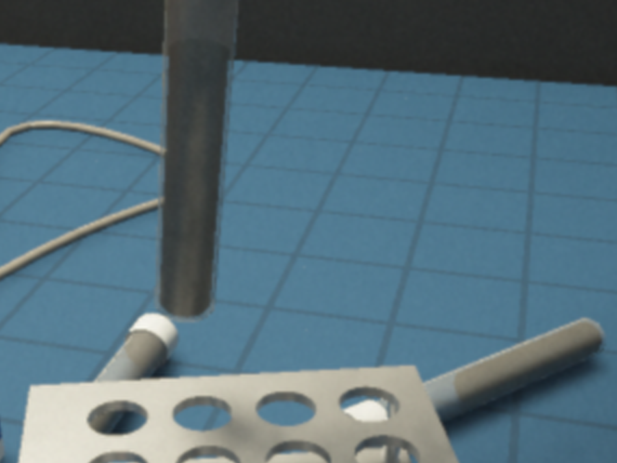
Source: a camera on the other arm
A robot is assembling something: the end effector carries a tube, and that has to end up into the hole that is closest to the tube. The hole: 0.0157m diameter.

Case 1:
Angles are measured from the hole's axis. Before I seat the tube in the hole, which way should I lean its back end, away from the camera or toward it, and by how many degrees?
Away from the camera, by 2.7 degrees.
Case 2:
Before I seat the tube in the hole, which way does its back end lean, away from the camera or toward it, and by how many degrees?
Toward the camera, by 2.7 degrees.
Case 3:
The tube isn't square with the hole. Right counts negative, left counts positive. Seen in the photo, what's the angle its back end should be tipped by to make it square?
4.7°
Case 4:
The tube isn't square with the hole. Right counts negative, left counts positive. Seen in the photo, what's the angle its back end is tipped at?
-4.7°
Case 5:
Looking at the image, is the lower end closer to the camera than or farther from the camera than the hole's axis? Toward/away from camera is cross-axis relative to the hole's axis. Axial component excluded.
Farther
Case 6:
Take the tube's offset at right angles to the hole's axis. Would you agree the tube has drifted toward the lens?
No
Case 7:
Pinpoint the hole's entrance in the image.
[202, 412]
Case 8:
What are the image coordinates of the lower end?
[184, 307]
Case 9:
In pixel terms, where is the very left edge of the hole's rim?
[171, 414]
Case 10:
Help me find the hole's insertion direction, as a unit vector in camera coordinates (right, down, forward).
[0.01, 0.83, 0.56]
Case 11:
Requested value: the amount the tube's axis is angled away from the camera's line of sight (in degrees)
58.1 degrees
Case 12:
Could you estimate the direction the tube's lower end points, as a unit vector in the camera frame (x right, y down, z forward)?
[-0.07, 0.80, 0.59]
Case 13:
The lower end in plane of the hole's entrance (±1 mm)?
No
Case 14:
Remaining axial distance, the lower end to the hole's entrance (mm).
27 mm
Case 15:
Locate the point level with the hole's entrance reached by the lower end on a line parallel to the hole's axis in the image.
[188, 398]
